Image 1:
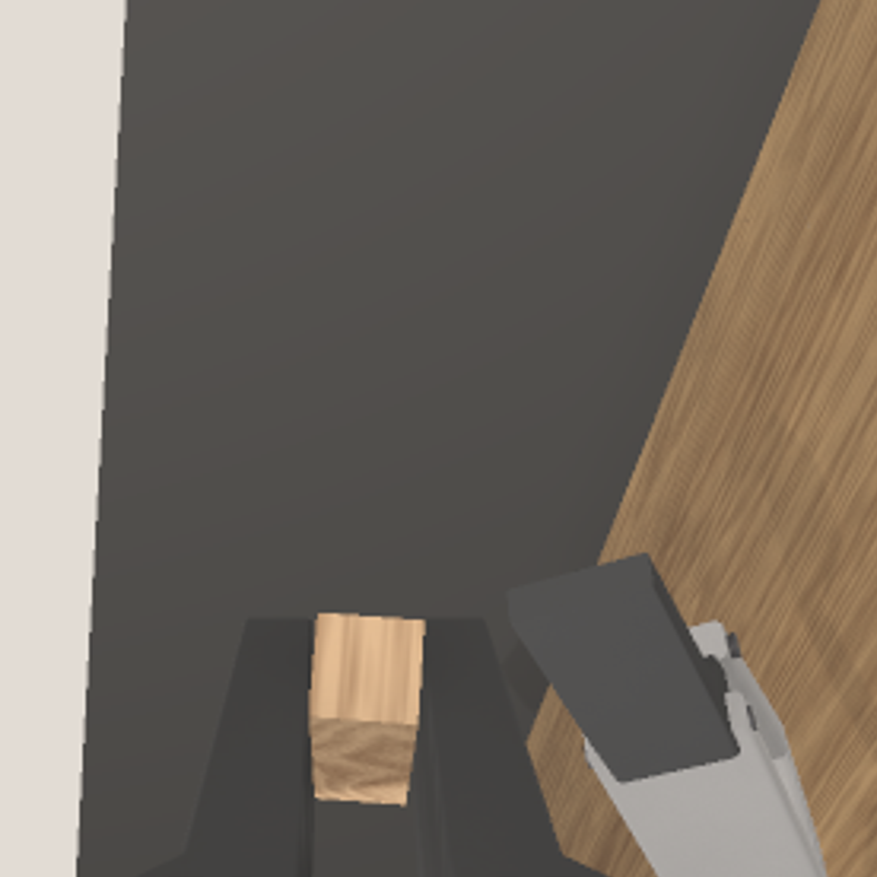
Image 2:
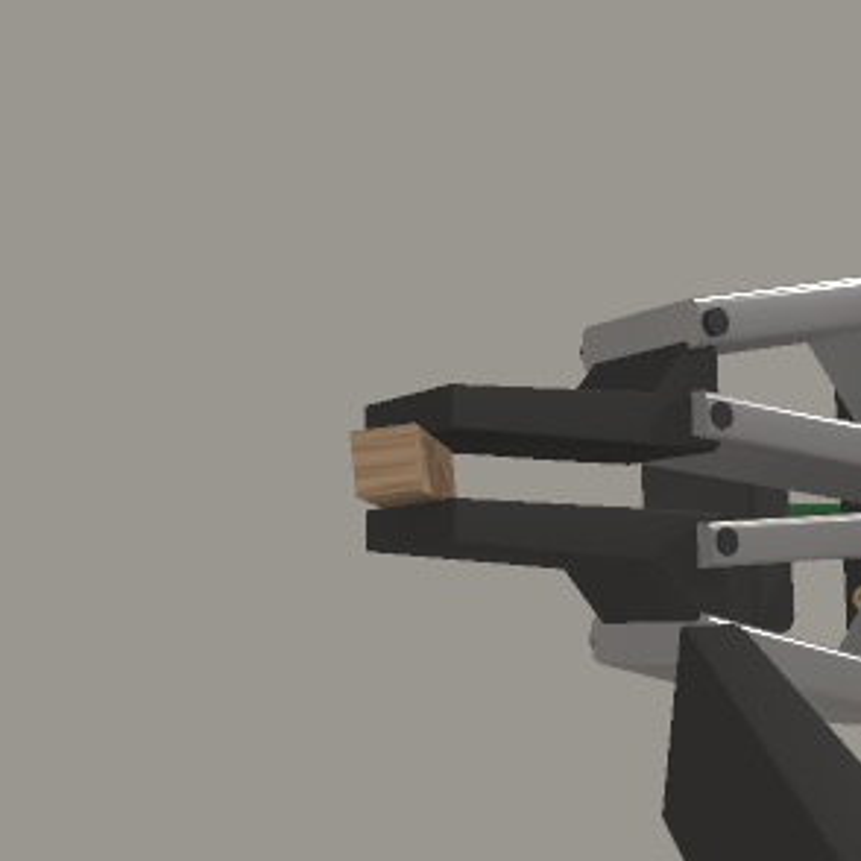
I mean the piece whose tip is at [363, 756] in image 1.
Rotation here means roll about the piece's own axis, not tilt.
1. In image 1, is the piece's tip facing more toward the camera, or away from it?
away
